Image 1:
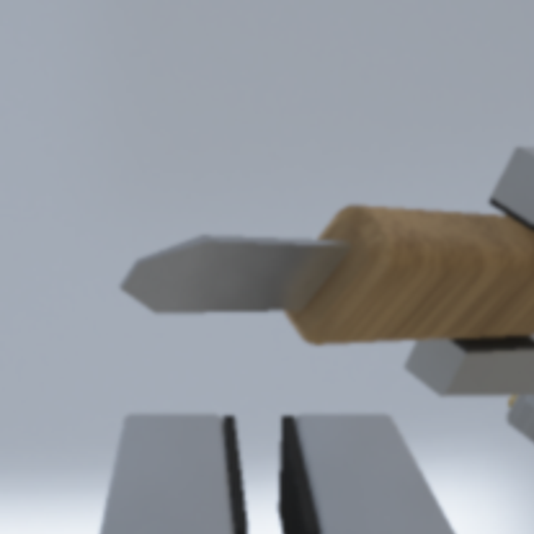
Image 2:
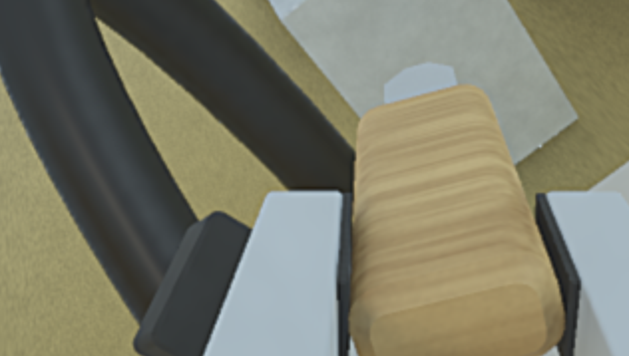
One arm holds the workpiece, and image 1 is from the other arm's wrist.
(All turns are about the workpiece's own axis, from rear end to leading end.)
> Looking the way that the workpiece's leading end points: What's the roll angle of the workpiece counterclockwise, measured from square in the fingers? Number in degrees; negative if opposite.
15.4
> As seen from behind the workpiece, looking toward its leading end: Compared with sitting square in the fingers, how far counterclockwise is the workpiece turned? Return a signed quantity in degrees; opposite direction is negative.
15.4
